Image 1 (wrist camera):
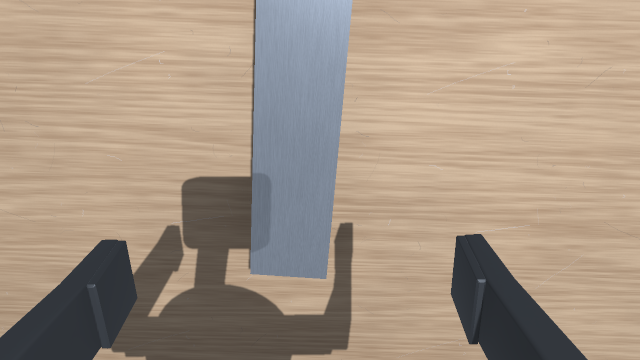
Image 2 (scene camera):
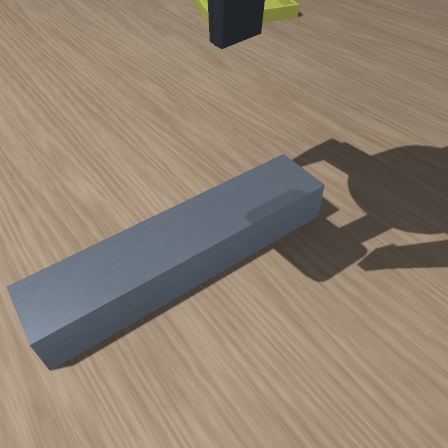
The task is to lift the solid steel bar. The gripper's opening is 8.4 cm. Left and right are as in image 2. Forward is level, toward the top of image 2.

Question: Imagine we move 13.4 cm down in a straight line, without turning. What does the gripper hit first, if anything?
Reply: Nothing
